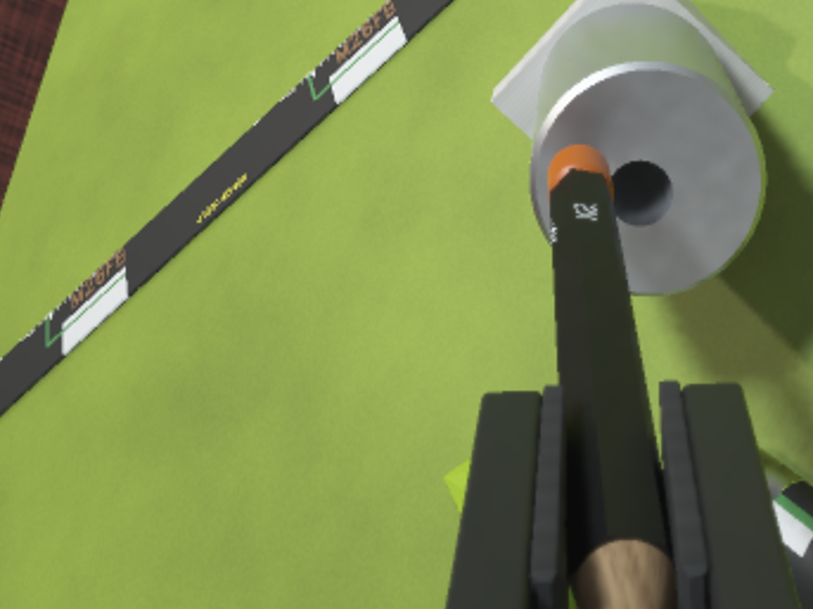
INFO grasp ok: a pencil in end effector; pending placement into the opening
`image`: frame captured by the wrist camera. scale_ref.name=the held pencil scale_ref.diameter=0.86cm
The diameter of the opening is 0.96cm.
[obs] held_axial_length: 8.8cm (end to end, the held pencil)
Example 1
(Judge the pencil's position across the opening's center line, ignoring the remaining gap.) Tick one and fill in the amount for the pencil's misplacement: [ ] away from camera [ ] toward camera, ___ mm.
Toward camera, 7 mm
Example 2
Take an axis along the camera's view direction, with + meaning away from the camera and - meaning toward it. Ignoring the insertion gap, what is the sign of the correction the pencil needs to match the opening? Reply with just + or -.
+
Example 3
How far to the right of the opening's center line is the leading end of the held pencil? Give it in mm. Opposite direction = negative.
-8
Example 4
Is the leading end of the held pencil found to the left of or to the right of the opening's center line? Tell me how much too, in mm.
left, 8 mm
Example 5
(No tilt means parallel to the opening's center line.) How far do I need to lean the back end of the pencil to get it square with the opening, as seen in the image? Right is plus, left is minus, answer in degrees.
-2°
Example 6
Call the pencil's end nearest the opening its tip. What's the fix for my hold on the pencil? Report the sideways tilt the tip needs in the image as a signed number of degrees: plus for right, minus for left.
2°
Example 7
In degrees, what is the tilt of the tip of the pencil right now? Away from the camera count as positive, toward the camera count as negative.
-3°
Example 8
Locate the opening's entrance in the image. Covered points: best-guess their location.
[639, 193]
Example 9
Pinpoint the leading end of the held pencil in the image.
[578, 172]
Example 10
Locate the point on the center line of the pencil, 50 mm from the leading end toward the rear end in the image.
[601, 375]
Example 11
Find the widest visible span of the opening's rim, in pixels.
66 px
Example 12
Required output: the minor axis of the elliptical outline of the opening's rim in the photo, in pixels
65 px
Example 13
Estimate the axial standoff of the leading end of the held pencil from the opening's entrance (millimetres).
9 mm
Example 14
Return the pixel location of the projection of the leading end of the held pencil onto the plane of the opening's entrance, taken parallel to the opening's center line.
[578, 151]
